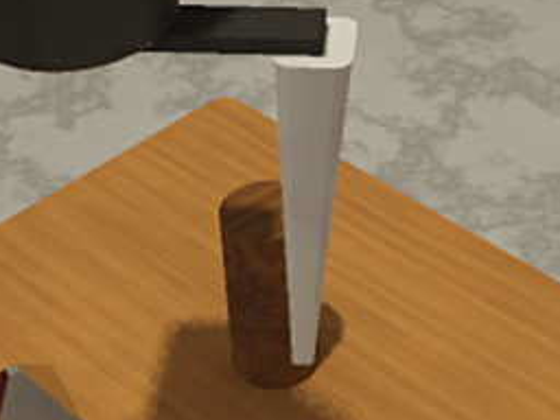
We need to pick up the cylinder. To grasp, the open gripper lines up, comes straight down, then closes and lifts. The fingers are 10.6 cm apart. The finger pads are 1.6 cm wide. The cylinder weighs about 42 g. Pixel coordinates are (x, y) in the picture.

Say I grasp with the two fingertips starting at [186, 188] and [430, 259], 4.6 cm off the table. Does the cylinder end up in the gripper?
No
